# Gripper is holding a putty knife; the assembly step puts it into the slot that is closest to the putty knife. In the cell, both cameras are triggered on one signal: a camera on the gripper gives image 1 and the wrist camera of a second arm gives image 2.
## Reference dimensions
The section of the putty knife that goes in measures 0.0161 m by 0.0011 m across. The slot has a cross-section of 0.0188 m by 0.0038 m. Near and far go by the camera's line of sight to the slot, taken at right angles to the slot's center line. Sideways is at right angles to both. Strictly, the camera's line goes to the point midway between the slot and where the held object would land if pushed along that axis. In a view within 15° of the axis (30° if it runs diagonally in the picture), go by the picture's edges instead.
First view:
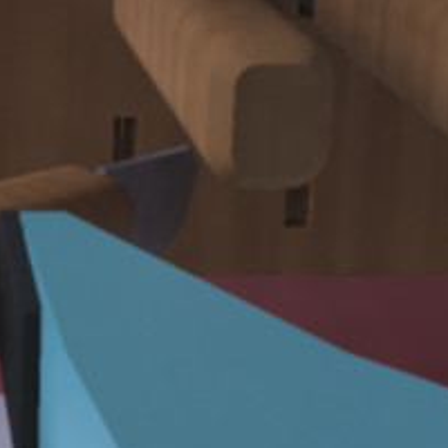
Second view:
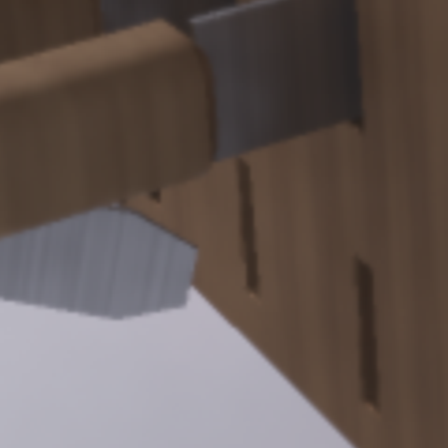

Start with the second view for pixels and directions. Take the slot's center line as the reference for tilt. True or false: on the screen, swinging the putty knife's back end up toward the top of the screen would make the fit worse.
True

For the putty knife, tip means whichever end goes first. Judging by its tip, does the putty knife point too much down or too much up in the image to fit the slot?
down

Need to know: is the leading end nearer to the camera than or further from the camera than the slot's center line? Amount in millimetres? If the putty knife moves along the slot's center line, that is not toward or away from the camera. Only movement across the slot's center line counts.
7 mm nearer

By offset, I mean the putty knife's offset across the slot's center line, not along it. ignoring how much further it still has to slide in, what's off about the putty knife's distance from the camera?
it's too close

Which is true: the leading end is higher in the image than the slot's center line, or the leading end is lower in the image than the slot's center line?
lower

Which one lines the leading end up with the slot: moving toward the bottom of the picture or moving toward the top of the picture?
up

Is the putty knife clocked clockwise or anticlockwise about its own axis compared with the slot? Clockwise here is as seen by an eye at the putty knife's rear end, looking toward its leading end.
clockwise

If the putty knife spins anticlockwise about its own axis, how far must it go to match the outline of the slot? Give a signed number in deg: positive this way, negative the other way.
12

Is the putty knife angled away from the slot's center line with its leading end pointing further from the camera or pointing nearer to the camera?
nearer
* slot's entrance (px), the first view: (124, 172)
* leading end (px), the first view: (189, 194)
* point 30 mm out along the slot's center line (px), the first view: (162, 252)
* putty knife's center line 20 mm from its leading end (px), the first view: (149, 209)
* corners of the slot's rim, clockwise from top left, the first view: (115, 116), (138, 116), (134, 227), (111, 227)
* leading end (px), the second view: (191, 277)
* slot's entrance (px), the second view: (247, 228)
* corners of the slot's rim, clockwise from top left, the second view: (234, 154), (248, 167), (259, 302), (245, 288)
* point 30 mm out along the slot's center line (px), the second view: (25, 300)
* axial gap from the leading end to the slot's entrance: 12 mm
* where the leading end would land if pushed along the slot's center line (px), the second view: (277, 249)
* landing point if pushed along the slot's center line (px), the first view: (173, 166)
